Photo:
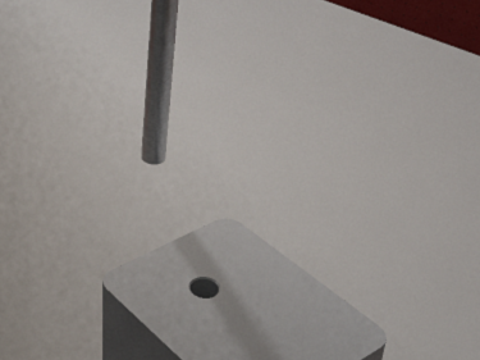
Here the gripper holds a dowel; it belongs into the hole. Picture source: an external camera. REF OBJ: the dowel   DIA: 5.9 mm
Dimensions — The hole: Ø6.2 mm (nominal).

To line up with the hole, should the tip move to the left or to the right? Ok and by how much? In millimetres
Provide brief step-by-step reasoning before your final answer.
Tip at (153, 157), hole at (204, 287)
Gap along the axis ≈ 8.8 mm
Pushed straight in, it lands at (152, 187)
Its miss has a component of 57.7 px to the left
Scale that way ≈ 4.36 px/mm
Offset = 57.7 / 4.36 = 13.2 mm
=> right, 13.2 mm

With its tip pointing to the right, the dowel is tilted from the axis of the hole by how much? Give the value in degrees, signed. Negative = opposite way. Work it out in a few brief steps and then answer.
Tip at (153, 157)
30 mm back along its center line: (161, 46)
If it were straight, that would be at (157, 47)
The difference has a component of 4.1 px to the right
At about 4.46 px/mm, that's 4.1 / 4.46 = 0.9 mm
Its back end leans asin(0.9 / 30) = 2° that way, so its tip points to the left
=> -2

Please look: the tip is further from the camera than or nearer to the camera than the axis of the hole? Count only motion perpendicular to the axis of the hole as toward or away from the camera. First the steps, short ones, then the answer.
Tip at (153, 157), hole at (204, 287)
Gap along the axis ≈ 8.8 mm
Pushed straight in, it lands at (152, 187)
Its miss has a component of 96.2 px further from the camera
Scale that way ≈ 2.73 px/mm
Offset = 96.2 / 2.73 = 35.2 mm
=> further

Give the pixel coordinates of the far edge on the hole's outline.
(204, 277)

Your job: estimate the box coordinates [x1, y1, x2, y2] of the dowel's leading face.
[141, 151, 165, 164]

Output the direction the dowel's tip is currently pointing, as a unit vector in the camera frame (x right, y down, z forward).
[-0.03, 0.85, 0.53]

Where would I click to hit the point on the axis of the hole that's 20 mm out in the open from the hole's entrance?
(210, 213)
